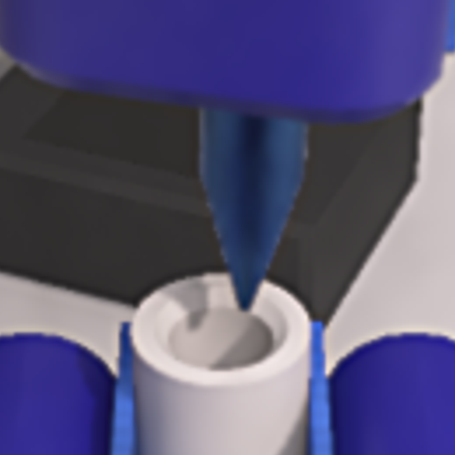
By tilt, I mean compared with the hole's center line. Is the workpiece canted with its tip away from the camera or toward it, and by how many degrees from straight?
Tip toward the camera, 7°
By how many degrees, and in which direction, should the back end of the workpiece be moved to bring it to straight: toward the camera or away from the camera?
7°, toward the camera
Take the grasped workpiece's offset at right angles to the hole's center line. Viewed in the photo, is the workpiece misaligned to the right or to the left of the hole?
Right
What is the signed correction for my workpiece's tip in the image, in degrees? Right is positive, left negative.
2°
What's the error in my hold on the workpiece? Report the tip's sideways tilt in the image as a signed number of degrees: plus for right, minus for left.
-2°
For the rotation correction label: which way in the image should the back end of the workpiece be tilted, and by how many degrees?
Left, 2°
